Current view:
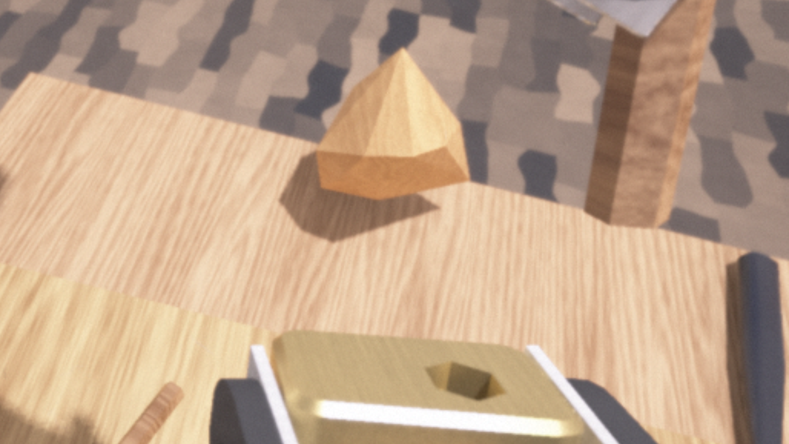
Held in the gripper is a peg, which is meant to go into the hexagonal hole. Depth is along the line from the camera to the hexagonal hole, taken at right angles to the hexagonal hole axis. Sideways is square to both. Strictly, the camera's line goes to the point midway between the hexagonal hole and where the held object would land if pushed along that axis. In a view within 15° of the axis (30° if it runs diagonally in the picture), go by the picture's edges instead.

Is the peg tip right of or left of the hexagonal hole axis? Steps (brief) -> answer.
Tip at (625, 215), hexagonal hole at (464, 380)
Gap along the axis ≈ 23.0 mm
Pushed straight in, it lands at (581, 389)
Its miss has a component of 116.6 px right
Scale that way ≈ 9.33 px/mm
Offset = 116.6 / 9.33 = 12.5 mm
Answer: Right

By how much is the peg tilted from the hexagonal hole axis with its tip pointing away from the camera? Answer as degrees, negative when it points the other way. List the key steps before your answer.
If it were straight, the peg would be seen about 74° from end-on
It's seen about 69° from end-on
Its rear end leans 74 - 69 = 5° towards the camera, so its tip points away from the camera
Answer: 5

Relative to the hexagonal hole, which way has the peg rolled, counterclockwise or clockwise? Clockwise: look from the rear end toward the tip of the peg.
Counterclockwise

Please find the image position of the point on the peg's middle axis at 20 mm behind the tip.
(658, 42)

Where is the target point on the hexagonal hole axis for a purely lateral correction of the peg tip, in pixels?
(498, 208)

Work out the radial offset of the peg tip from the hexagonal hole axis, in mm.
13.9 mm
